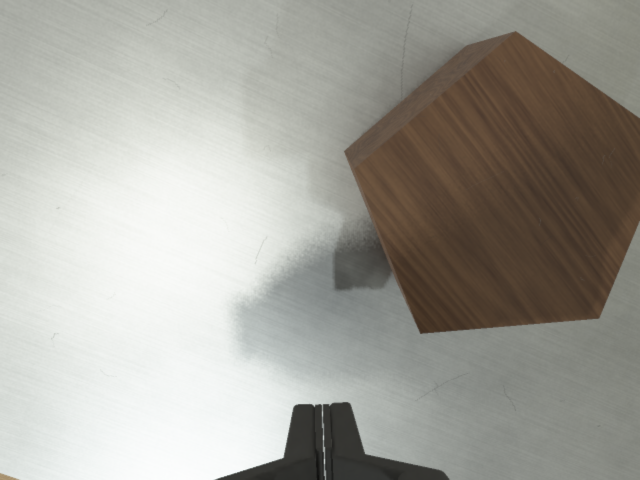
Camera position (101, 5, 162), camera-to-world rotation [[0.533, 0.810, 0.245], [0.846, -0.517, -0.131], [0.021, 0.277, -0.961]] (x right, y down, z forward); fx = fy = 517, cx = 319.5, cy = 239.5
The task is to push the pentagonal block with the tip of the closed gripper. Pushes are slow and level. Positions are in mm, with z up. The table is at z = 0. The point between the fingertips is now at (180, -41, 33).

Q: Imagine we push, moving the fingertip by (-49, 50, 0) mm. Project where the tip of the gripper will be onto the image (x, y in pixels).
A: (387, 188)

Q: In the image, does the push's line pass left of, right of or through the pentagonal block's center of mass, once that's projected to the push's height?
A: Left of it

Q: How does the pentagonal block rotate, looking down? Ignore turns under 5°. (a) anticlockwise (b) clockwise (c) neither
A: b
